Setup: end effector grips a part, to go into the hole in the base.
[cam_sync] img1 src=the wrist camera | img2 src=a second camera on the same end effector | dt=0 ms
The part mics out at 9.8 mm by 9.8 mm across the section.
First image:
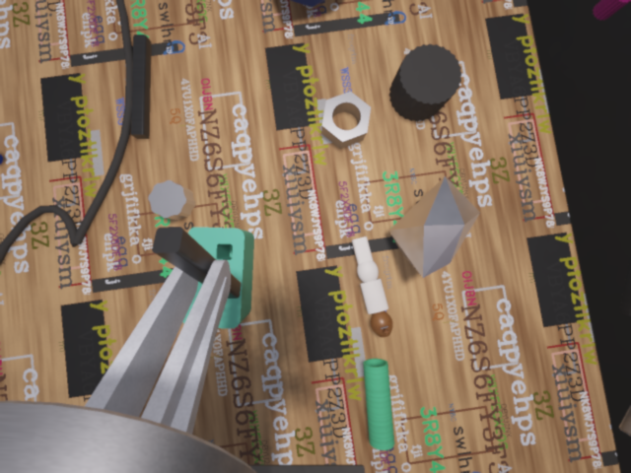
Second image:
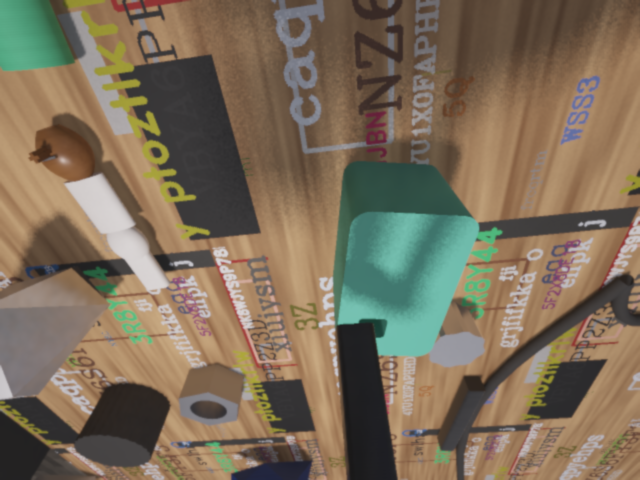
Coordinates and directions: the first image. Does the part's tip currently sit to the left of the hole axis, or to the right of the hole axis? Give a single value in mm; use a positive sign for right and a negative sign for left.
9.4

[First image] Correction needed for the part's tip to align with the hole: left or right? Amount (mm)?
left, 9.4 mm

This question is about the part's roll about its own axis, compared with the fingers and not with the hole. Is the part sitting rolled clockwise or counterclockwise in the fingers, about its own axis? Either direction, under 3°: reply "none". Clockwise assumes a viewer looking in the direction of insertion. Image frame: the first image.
none

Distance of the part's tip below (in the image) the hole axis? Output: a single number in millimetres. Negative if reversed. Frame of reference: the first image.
21.1

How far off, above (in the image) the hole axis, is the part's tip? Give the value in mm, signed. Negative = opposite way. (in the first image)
-21.1

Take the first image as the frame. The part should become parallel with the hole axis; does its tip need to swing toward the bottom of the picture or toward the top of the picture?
up
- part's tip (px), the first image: (231, 289)
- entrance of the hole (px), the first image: (224, 251)
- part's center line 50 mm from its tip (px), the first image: (196, 262)
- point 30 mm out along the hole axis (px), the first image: (208, 252)
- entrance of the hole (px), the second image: (371, 328)
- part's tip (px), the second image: (353, 329)
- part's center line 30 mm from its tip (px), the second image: (370, 469)
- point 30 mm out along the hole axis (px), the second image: (386, 418)
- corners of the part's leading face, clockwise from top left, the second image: (336, 324), (374, 322), (368, 334), (334, 335)
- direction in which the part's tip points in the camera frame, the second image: [-0.05, -0.81, 0.58]
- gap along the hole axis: 17.6 mm
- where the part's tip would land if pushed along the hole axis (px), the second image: (348, 283)
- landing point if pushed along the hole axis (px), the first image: (239, 285)

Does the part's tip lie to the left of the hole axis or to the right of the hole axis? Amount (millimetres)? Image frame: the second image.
left, 5.5 mm

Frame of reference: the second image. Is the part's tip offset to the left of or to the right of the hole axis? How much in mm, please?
left, 5.5 mm

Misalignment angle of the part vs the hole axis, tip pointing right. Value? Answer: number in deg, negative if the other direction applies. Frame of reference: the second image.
0
